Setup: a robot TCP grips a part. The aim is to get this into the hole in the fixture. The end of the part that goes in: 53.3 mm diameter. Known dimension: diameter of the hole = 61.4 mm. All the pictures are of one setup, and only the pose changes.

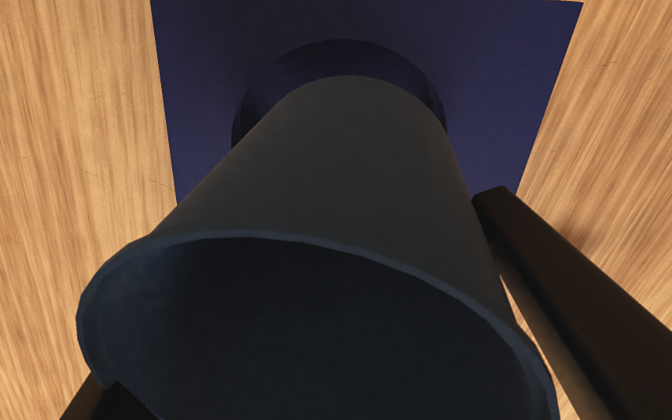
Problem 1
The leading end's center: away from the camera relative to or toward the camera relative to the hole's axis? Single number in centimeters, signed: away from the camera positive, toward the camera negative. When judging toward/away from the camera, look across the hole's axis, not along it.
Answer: 0.25

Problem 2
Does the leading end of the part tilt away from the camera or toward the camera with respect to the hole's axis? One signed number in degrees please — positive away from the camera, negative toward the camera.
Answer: -3

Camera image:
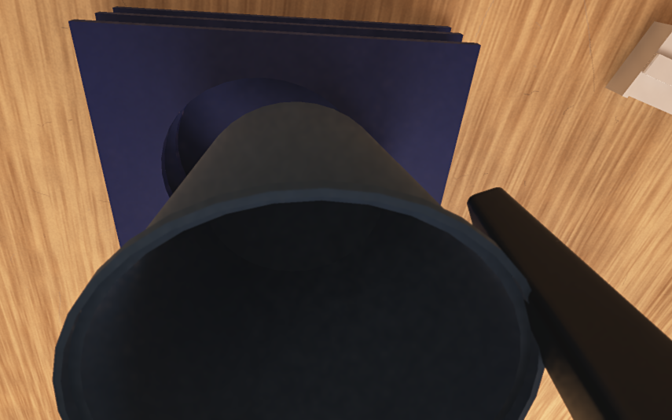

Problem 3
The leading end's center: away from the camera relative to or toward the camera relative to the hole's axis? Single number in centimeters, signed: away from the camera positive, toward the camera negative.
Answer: -0.16

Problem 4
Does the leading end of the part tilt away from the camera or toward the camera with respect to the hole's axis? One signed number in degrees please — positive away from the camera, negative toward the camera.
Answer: 5

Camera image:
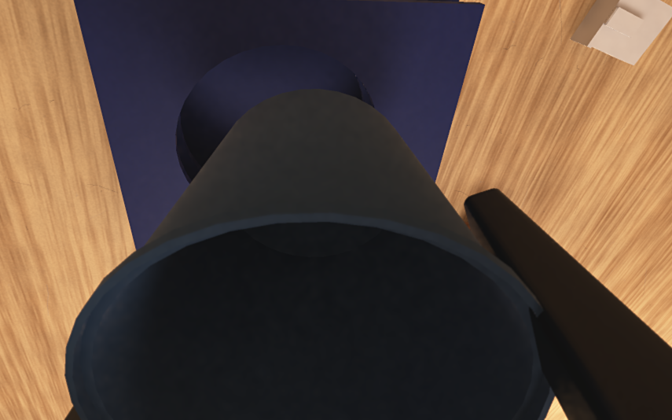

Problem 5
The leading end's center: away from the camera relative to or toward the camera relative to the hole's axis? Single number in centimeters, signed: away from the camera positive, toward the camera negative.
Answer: 0.37

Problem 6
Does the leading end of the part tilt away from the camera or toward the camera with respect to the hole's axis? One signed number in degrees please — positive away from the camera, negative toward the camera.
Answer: 7

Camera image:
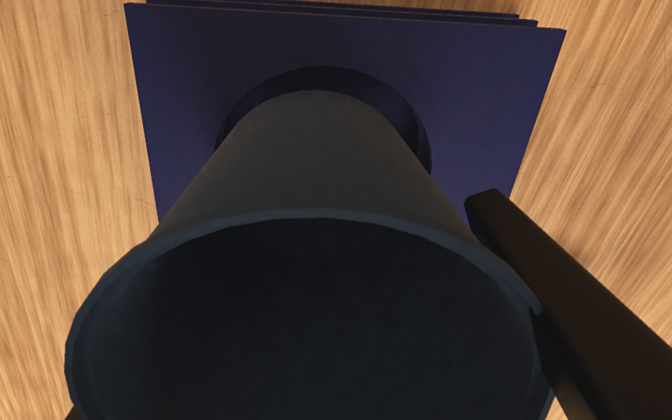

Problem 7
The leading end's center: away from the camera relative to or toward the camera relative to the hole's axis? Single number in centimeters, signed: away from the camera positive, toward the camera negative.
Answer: 0.11

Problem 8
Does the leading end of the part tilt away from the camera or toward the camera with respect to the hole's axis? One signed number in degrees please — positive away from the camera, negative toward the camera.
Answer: 0

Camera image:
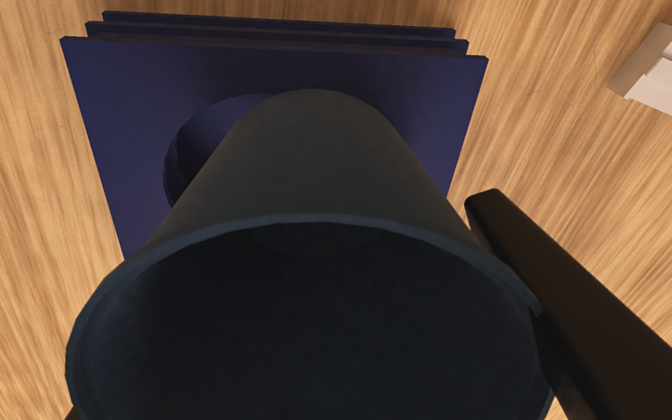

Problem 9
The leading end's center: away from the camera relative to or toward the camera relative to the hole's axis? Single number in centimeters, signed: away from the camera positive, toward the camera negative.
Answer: -0.76

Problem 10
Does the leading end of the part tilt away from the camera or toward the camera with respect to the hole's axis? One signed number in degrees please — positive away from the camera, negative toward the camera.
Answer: 5

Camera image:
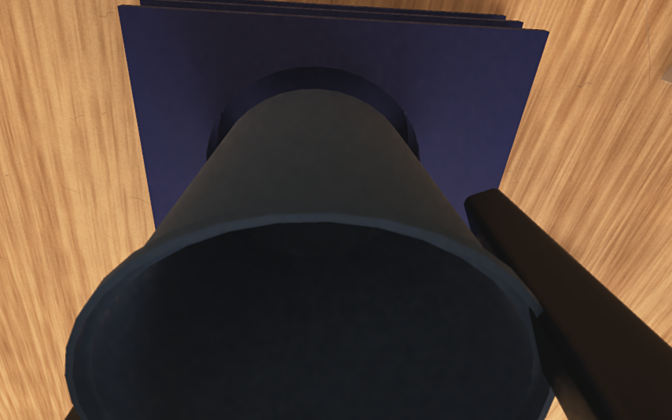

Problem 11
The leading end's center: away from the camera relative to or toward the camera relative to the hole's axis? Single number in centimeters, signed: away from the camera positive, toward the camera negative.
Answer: 0.00

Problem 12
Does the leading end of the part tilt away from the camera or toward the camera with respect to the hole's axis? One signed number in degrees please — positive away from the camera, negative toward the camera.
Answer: 0

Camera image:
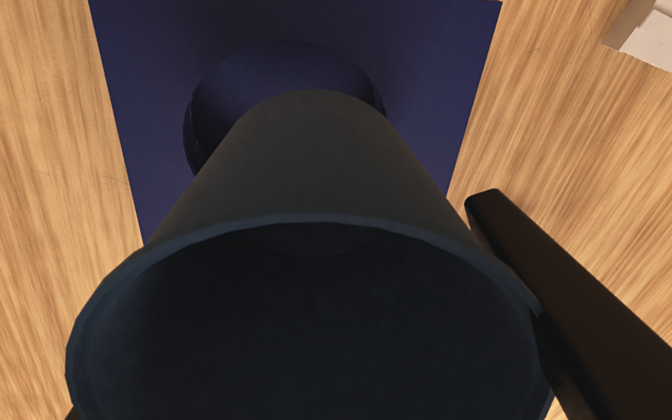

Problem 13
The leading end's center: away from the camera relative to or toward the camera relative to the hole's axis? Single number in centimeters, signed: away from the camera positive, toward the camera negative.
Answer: 0.48

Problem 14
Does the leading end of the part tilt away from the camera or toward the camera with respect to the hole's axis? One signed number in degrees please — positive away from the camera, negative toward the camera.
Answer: 4

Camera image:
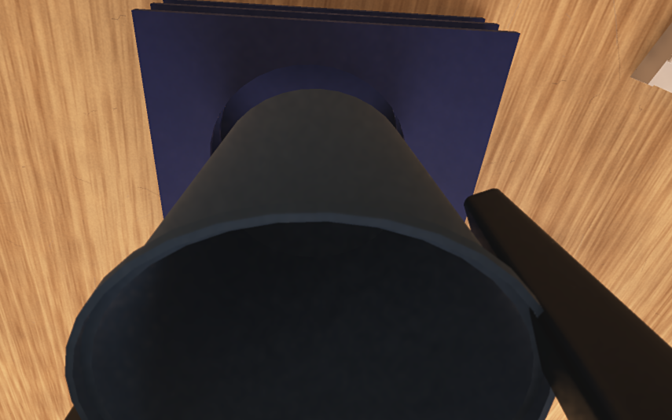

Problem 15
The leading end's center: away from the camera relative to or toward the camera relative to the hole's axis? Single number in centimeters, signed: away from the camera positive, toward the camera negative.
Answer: -0.23

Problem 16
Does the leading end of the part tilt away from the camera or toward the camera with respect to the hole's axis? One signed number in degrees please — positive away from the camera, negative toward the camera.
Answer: 0
